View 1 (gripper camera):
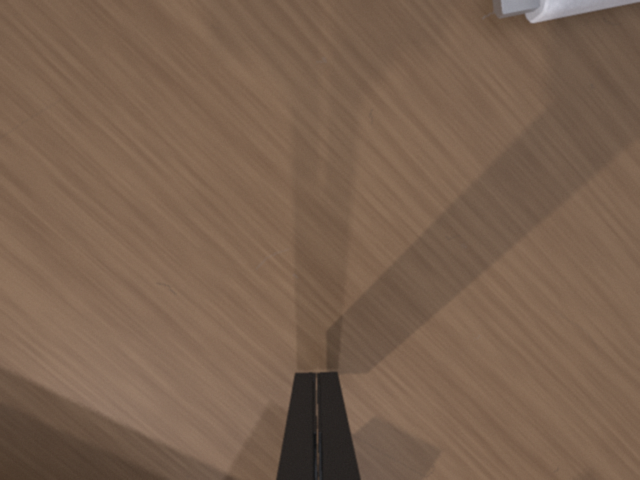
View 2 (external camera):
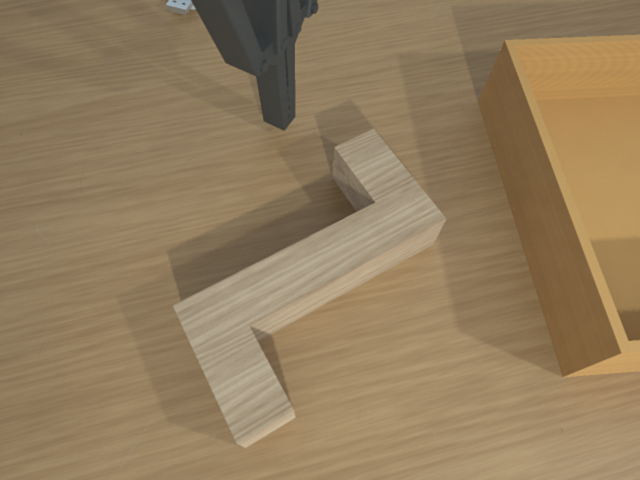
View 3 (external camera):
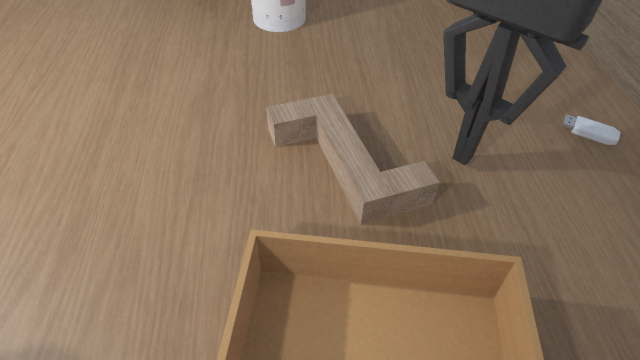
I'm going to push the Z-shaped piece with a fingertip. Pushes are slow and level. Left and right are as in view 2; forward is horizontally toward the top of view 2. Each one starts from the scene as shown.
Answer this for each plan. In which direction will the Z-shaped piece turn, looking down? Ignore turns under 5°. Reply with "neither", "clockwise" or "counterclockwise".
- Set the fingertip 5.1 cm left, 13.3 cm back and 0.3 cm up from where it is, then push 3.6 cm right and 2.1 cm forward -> neither
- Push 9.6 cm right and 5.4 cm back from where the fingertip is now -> clockwise
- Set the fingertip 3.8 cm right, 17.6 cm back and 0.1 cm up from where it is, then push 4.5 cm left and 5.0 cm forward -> clockwise
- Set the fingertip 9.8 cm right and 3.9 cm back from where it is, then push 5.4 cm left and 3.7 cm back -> neither
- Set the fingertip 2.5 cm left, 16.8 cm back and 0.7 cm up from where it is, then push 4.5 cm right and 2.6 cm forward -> counterclockwise
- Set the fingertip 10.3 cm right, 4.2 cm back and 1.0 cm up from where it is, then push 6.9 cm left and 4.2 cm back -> neither
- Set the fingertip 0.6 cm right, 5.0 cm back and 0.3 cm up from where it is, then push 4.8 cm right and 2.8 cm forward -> clockwise
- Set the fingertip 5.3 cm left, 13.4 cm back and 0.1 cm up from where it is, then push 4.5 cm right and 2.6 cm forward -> neither
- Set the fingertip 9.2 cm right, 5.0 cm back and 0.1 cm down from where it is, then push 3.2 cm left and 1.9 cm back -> neither
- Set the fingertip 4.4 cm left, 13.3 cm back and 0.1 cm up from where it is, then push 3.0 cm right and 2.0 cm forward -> neither
